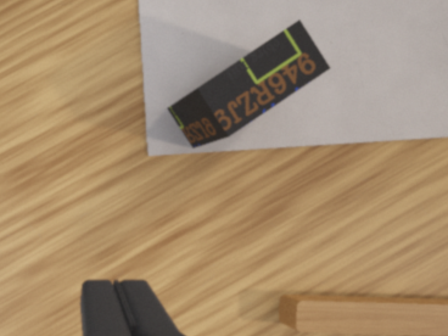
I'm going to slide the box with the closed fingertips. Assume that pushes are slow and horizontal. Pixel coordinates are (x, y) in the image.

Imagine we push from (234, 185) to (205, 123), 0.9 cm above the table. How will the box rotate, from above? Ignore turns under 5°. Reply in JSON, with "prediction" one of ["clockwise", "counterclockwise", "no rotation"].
{"prediction": "clockwise"}
